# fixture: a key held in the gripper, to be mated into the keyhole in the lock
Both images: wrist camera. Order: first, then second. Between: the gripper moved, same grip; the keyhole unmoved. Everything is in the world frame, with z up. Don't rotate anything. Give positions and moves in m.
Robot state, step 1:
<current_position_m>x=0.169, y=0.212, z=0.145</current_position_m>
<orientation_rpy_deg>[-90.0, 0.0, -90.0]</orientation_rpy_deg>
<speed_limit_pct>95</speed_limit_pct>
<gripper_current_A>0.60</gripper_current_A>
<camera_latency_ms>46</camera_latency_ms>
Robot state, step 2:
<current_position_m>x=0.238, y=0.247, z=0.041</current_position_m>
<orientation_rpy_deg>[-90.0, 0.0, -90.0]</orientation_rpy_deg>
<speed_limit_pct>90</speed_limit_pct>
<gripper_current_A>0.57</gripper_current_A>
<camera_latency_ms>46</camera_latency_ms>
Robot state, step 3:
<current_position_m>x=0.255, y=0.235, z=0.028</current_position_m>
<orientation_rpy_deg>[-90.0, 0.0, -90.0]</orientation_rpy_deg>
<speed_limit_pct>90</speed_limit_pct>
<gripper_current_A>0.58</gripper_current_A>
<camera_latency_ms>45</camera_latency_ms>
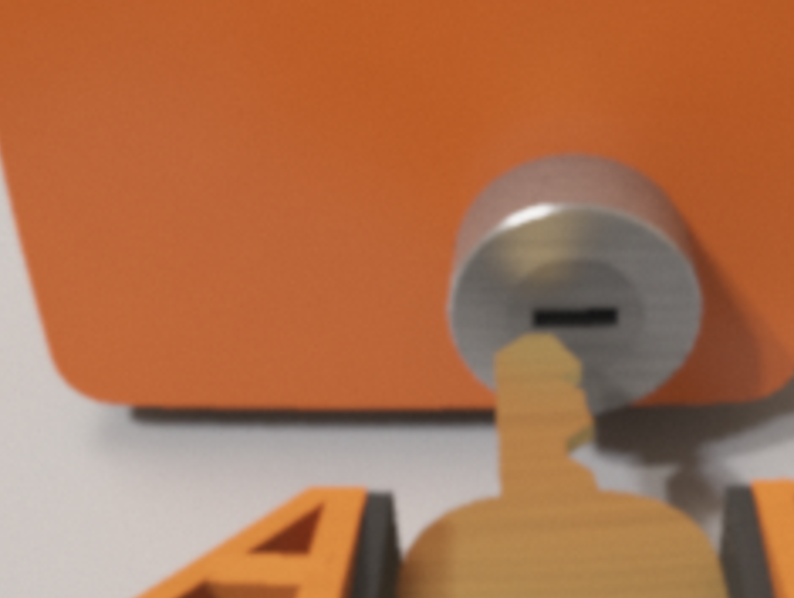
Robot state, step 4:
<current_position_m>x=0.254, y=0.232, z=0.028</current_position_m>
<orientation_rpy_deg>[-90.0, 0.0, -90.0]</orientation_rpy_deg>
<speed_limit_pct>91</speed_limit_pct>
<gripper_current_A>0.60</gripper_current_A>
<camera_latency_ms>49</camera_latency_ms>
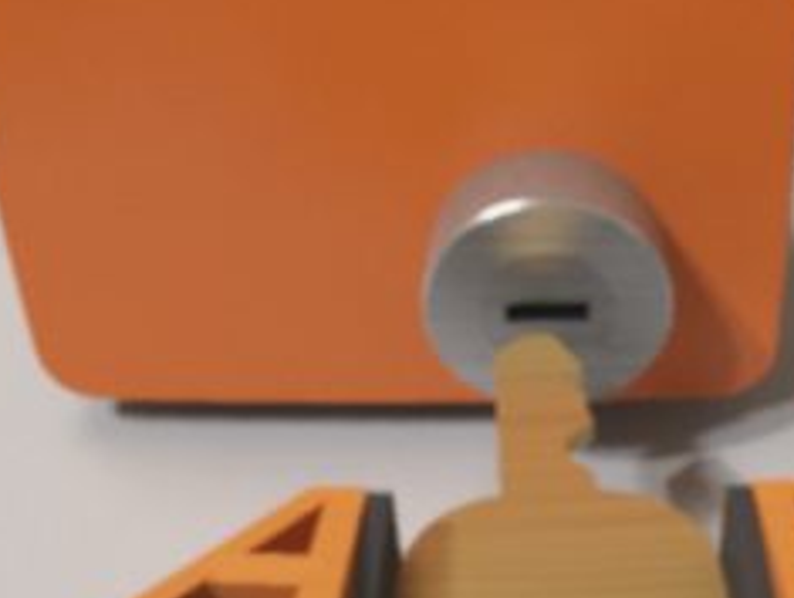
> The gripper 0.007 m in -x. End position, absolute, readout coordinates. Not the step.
x=0.247, y=0.232, z=0.028
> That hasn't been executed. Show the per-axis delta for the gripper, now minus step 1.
x=0.085, y=0.020, z=-0.117
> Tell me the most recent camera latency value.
49 ms
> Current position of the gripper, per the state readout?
x=0.254, y=0.232, z=0.028
